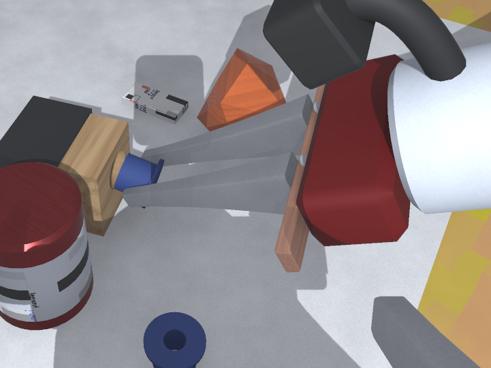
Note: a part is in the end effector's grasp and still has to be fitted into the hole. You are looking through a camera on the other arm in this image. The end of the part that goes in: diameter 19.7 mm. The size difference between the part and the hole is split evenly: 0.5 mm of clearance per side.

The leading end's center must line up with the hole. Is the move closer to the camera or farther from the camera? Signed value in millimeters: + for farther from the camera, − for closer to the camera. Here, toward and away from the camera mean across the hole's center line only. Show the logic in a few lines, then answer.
Leading end at (121, 171), hole at (117, 169)
Gap along the axis ≈ 2.3 mm
Pushed straight in, it lands at (117, 169)
Its miss has a component of 0.6 px farther from the camera
Scale that way ≈ 0.57 px/mm
Offset = 0.6 / 0.57 = 1.1 mm
So: -1.1

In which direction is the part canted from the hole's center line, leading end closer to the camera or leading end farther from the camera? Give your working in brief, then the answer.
Leading end at (121, 171)
10 mm back along its center line: (140, 178)
If it were straight, that would be at (140, 175)
The difference has a component of 0.8 px farther from the camera
At about 0.5 px/mm, that's 0.8 / 0.5 = 1.6 mm
Its rear end leans asin(1.6 / 10) = 9° that way, so its leading end points closer to the camera
So: Closer
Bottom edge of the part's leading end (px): (114, 188)
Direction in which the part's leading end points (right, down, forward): [-0.92, -0.38, 0.07]
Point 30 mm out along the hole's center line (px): (173, 183)
